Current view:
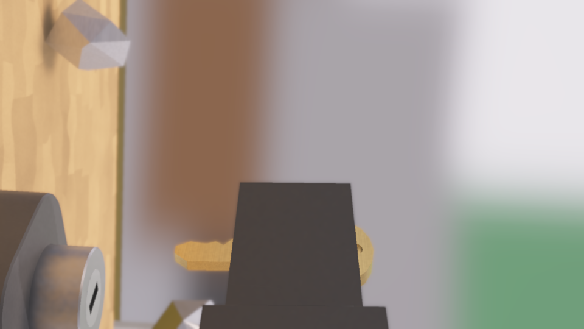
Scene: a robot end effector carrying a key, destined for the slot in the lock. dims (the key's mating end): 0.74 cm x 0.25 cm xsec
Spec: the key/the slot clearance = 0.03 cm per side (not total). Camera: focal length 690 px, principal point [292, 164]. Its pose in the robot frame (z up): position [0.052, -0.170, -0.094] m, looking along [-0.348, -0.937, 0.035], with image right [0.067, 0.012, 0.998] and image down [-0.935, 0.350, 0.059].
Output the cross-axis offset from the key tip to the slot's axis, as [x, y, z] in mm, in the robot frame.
[-18.0, -9.7, 0.0]

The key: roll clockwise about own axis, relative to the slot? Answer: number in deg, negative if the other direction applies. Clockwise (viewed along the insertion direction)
2.4

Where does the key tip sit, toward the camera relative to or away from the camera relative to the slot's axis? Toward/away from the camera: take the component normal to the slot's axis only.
toward

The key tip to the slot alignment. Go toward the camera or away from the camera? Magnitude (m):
away, 0.017 m

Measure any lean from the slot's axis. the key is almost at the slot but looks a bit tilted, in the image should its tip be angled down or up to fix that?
its tip should be angled up.

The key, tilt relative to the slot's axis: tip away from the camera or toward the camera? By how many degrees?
away, 2.7 deg

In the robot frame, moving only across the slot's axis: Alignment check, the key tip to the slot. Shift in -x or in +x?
-x

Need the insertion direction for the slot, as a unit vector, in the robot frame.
[0.00, 0.00, -1.00]

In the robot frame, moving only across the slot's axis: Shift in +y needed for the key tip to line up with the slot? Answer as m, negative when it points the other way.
-0.010

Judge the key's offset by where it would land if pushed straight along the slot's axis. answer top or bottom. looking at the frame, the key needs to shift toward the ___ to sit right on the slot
bottom

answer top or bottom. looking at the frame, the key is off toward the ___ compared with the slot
top
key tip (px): [175, 253]
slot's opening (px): [93, 297]
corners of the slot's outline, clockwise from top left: [96, 280], [98, 289], [90, 315], [88, 306]
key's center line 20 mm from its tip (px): [269, 254]
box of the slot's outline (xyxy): [88, 280, 98, 315]
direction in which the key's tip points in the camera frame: [-1.00, -0.01, 0.00]
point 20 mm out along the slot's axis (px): [179, 302]
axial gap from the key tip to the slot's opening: 0.020 m
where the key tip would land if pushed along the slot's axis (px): [79, 248]
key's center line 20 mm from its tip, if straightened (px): [269, 258]
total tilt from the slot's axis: 3.6 deg
